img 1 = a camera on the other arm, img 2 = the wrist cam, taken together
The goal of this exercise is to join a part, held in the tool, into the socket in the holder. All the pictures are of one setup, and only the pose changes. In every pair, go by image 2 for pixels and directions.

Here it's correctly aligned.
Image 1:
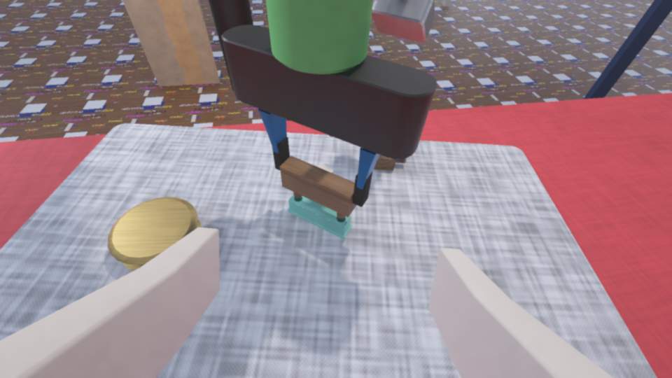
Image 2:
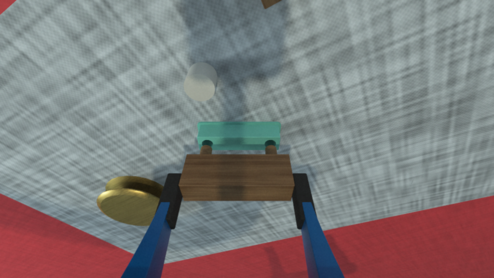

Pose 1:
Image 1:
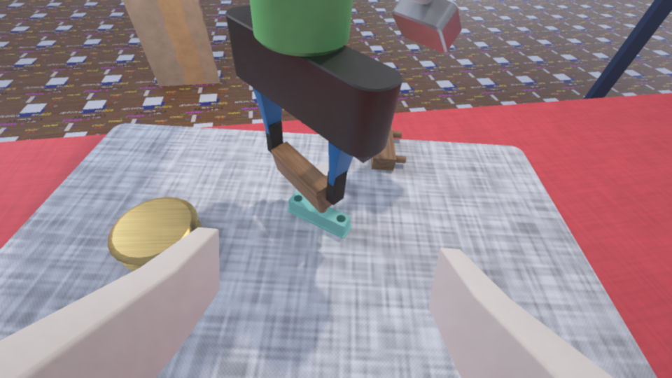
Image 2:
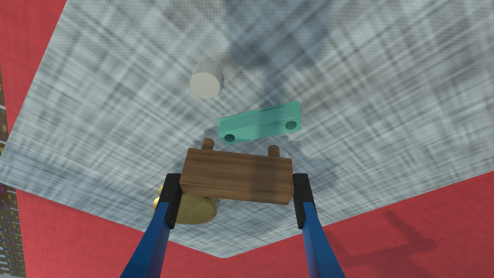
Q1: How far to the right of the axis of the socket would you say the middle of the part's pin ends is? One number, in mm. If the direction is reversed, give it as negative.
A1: -13.5
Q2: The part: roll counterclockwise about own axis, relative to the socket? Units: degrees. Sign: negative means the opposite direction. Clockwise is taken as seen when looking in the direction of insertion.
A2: -22.0
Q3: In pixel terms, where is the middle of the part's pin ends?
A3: (241, 144)
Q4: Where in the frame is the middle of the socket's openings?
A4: (259, 131)
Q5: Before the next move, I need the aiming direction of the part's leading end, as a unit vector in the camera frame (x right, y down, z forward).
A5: [0.07, -0.79, 0.61]

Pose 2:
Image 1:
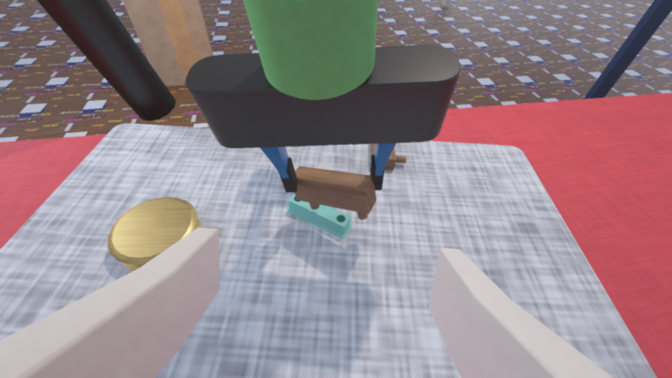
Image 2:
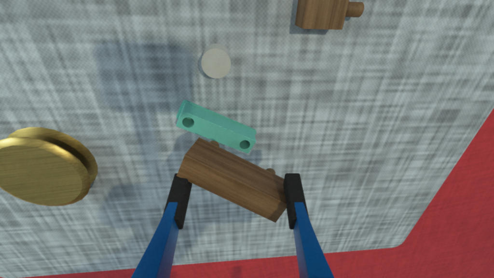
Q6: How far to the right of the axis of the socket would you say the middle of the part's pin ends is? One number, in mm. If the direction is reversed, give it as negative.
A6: 17.7
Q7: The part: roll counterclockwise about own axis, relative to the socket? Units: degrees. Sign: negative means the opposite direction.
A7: 3.4
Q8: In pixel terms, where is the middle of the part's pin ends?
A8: (242, 159)
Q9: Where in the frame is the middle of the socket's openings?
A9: (217, 134)
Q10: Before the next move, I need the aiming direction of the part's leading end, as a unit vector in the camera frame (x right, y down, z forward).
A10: [0.14, -0.41, 0.90]

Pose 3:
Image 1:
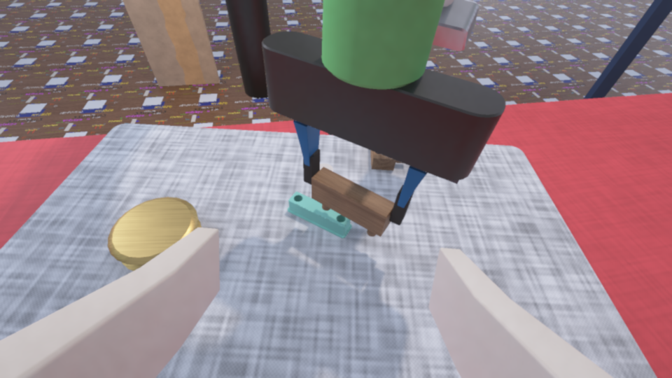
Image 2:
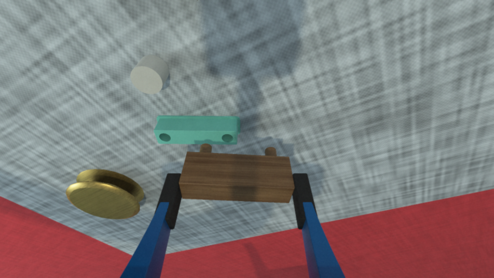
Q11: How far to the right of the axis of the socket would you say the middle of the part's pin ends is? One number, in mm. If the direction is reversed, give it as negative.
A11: 32.6
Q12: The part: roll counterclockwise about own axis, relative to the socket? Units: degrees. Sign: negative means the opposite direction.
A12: -4.3
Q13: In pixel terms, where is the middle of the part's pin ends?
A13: (238, 148)
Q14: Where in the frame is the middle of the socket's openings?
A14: (196, 137)
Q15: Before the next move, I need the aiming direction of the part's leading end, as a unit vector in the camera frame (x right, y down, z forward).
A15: [0.00, -0.68, 0.73]

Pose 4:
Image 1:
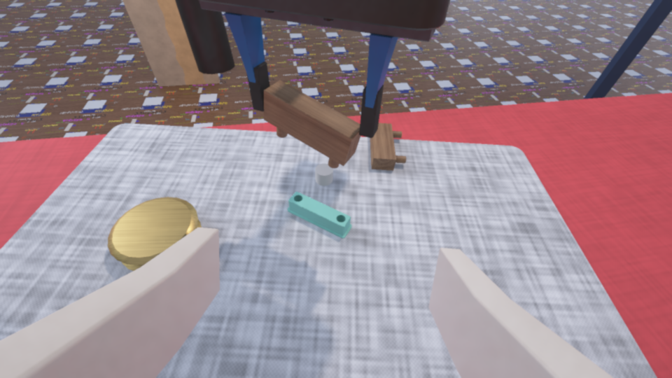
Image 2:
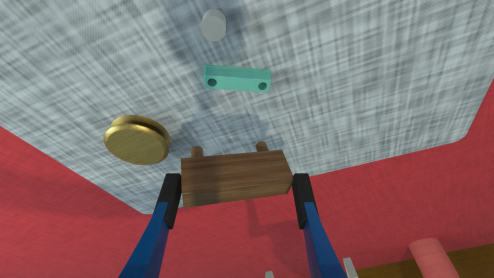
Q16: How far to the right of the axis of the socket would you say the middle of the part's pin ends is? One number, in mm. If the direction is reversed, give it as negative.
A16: -7.2
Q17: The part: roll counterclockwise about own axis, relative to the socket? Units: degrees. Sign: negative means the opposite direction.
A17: -1.1
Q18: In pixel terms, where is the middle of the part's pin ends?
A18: (229, 147)
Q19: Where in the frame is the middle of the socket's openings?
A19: (237, 84)
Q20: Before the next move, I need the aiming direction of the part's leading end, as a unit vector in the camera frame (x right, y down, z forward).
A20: [-0.22, -0.72, 0.66]
